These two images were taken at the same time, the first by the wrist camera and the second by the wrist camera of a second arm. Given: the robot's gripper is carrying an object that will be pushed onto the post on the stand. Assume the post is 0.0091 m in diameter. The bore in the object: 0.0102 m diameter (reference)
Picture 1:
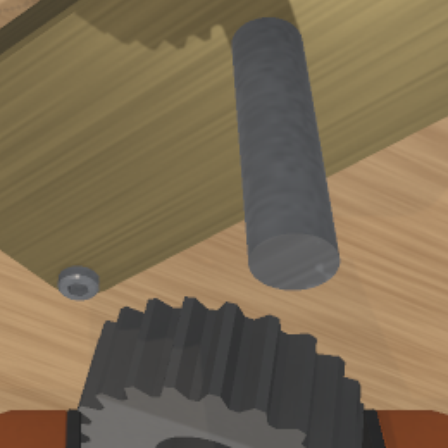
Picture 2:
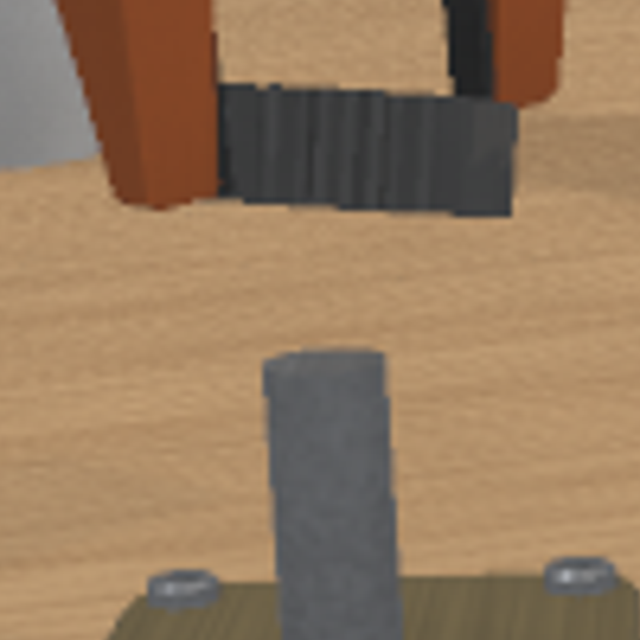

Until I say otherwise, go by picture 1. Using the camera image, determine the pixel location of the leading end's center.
(226, 378)
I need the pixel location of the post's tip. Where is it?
(293, 262)
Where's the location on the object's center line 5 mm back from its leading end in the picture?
(216, 430)
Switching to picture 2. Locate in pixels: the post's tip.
(324, 361)
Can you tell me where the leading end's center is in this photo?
(343, 208)
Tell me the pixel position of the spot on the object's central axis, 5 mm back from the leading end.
(347, 141)
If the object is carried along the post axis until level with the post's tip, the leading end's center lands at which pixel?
(351, 336)
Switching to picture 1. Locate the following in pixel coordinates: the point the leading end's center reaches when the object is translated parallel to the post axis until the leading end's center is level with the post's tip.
(221, 287)
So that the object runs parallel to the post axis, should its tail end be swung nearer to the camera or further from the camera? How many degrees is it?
1.3° nearer
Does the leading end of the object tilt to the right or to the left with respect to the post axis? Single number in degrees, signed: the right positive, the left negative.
+12.6
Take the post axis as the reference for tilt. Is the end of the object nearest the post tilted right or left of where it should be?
right
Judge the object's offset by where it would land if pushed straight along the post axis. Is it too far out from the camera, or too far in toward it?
Too far out from the camera, 4 mm.
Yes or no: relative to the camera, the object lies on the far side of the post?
Yes
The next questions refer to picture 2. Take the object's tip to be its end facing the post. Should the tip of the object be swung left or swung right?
It should be swung right.
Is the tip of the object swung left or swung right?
It's swung left.
